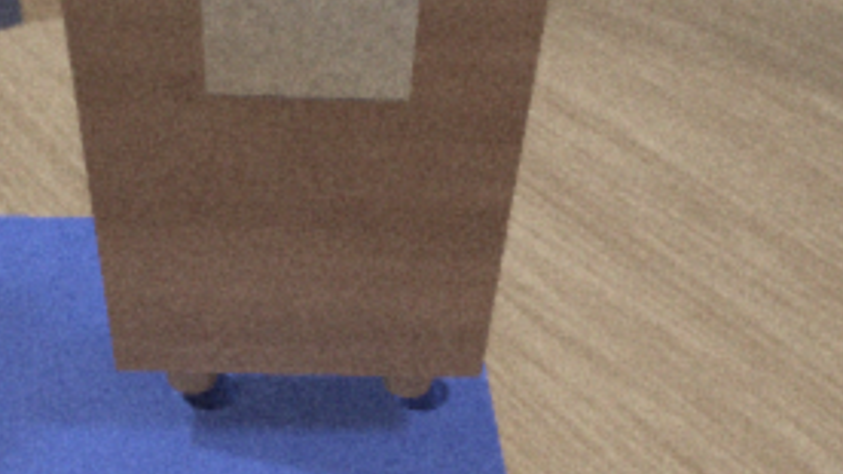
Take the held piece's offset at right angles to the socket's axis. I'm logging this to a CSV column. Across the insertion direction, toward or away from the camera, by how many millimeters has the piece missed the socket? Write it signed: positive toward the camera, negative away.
1.7

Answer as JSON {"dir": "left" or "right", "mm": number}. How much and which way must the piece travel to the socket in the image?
{"dir": "right", "mm": 2.4}

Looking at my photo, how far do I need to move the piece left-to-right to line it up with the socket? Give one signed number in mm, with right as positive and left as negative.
+2.4 mm

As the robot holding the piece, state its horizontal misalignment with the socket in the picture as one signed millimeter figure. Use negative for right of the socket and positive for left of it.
+2.4 mm
